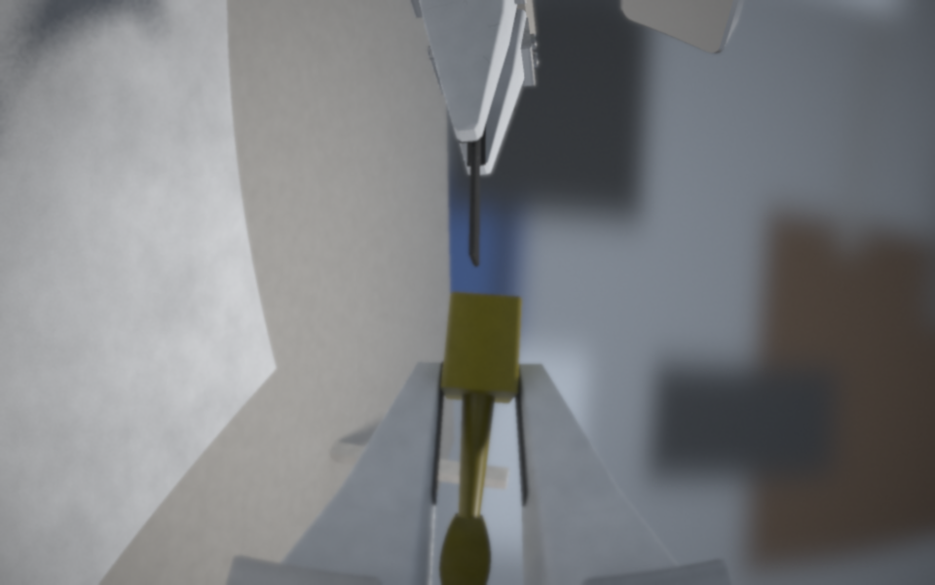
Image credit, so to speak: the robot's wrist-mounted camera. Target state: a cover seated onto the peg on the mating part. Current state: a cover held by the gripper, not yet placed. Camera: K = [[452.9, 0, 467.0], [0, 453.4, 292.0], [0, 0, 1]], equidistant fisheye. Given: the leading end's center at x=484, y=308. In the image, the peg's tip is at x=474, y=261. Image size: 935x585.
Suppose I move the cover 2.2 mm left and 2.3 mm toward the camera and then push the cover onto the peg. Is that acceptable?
No. Swing the cover's tail end 3° right, pivoting on its leading end. Twist it 10° counterclockwise, as seen from its tail end. Then make that move, and guide it straight on.

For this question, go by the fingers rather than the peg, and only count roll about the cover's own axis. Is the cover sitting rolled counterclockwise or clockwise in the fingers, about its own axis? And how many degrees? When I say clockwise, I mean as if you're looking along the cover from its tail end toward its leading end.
0°
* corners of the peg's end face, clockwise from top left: x=467, y=254, x=474, y=254, x=480, y=267, x=473, y=267
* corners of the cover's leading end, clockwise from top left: x=449, y=290, x=522, y=295, x=513, y=323, x=453, y=319
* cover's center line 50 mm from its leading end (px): x=464, y=566
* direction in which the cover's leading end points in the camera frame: [0.08, -0.94, 0.34]
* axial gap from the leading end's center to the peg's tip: 9.3 mm
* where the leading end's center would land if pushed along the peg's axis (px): x=485, y=265
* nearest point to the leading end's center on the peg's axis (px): x=473, y=304
